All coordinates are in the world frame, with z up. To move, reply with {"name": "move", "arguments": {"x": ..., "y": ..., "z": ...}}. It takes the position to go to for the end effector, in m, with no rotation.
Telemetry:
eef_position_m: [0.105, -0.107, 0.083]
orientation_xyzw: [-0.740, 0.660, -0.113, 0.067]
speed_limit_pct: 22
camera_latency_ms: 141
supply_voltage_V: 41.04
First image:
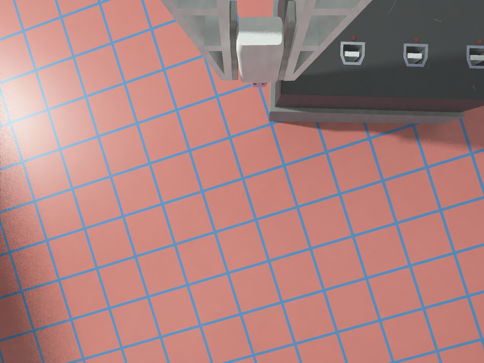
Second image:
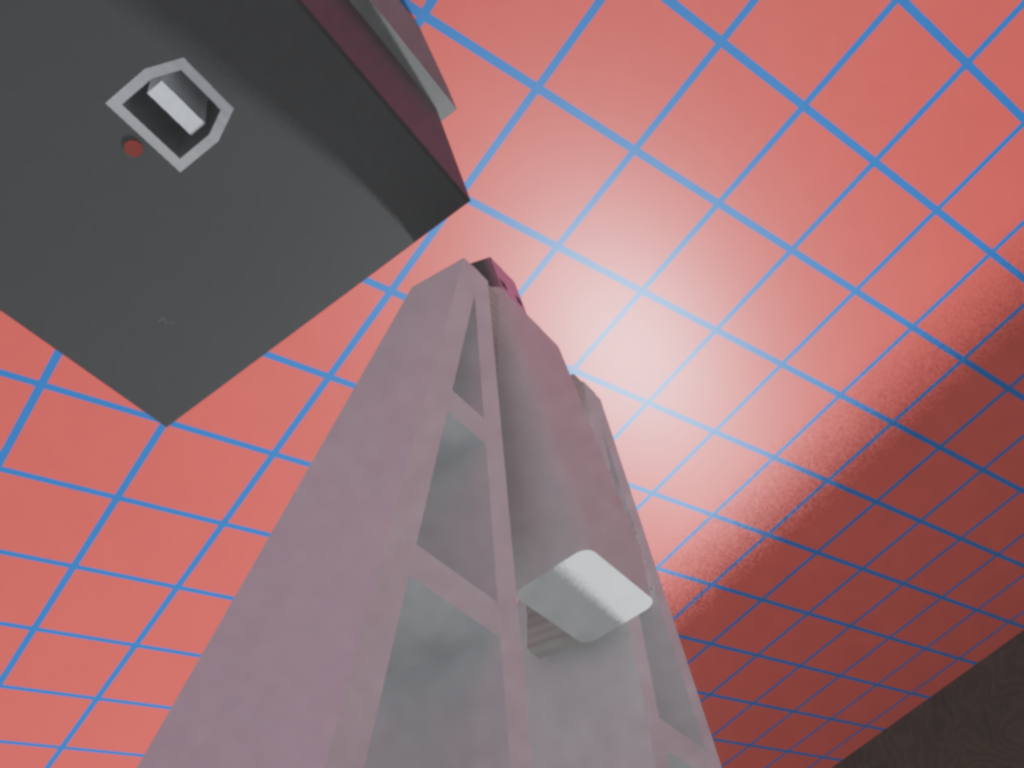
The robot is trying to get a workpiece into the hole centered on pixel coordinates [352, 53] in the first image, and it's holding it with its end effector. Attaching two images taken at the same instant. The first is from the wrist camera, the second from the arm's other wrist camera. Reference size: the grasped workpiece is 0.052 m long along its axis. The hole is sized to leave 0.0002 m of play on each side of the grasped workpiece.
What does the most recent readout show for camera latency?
141 ms
